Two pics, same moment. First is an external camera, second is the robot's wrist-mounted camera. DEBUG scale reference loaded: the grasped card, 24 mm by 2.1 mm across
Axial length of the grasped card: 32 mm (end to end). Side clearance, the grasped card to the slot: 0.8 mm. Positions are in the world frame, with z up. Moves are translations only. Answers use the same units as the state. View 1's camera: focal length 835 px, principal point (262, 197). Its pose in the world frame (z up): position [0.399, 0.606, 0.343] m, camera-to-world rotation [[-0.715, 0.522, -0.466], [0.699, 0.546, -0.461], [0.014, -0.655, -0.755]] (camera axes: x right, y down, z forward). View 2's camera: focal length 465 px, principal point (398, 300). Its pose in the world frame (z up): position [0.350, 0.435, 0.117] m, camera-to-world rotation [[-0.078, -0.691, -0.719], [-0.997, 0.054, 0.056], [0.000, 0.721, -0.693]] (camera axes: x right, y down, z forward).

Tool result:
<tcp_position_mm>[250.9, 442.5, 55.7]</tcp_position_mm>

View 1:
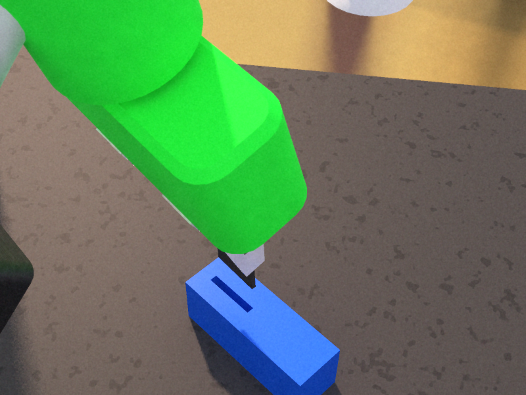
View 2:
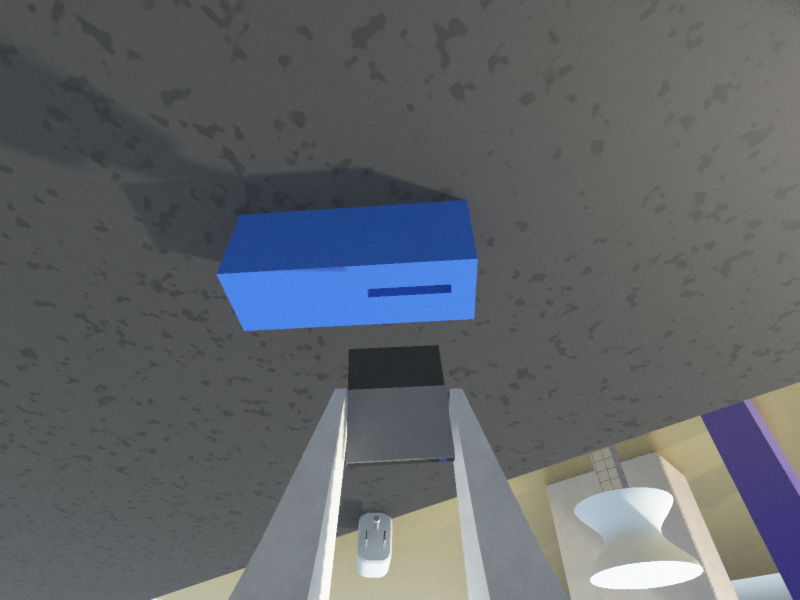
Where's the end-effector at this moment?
[250.9, 442.5, 55.7]

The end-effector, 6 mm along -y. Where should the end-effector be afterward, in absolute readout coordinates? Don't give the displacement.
[250.9, 436.5, 55.7]

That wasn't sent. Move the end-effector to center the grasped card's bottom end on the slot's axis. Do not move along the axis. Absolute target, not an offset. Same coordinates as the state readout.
[250.4, 438.0, 55.7]
